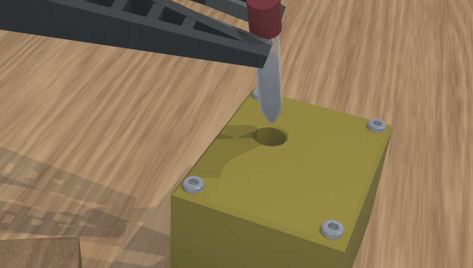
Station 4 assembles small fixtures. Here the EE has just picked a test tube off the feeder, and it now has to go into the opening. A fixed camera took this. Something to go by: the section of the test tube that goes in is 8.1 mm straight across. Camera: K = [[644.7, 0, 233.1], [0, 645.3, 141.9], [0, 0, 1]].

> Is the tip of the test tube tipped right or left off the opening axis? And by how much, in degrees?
7.0° right

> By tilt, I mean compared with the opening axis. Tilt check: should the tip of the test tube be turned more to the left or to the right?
left

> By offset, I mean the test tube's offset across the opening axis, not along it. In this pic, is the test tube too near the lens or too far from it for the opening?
Too far

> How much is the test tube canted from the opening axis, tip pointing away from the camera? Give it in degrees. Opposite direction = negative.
+16.4

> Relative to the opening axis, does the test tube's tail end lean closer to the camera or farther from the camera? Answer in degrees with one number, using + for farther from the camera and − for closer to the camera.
-16.4

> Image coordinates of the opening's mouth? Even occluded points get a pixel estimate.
[269, 135]

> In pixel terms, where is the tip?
[272, 121]

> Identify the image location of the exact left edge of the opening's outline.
[253, 133]

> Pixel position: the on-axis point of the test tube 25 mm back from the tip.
[268, 72]

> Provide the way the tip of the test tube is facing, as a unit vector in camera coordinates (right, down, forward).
[0.09, 0.62, 0.78]

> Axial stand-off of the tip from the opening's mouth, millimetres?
5.0 mm

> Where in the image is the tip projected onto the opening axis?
[271, 123]

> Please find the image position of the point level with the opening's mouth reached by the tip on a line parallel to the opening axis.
[270, 132]

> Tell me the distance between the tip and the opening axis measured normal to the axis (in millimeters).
1.6
